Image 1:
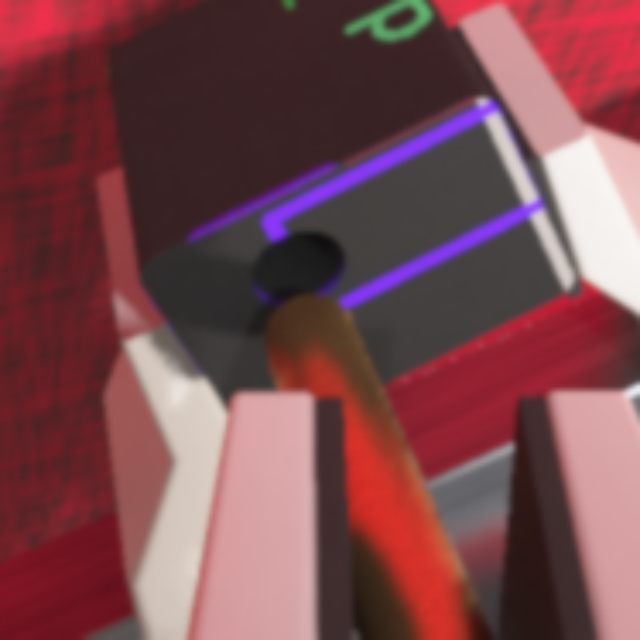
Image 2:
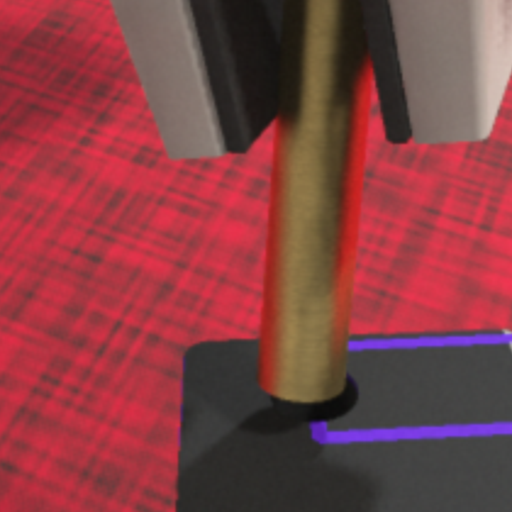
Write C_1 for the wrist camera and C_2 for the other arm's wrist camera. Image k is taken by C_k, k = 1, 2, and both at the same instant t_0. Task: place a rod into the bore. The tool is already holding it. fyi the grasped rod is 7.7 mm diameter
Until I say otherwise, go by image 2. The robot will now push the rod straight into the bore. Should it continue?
Not yet. Tilt the rod's back end 4° left and 12° closer to the camera, pivoting on its leading end. Shift the rod 1.2 mm right and 3.4 mm farther from the camera. Then push it straight in.
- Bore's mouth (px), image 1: (299, 269)
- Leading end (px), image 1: (308, 335)
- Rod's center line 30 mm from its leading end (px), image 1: (414, 608)
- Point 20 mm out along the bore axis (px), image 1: (360, 465)
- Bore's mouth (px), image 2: (313, 391)
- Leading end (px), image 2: (300, 379)
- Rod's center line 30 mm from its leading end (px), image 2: (328, 36)
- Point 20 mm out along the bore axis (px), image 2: (316, 198)
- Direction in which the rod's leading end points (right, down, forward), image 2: [-0.07, 0.98, 0.18]
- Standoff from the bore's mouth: 4.0 mm
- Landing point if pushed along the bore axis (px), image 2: (300, 416)
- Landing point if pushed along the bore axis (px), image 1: (298, 300)
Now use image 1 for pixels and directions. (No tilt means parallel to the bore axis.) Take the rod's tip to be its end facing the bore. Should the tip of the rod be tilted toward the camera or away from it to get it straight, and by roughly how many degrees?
Toward the camera, 13°
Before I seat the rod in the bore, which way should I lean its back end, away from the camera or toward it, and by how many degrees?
Away from the camera, by 13 degrees.
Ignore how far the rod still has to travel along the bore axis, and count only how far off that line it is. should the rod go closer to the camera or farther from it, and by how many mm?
closer to the camera, 3.5 mm
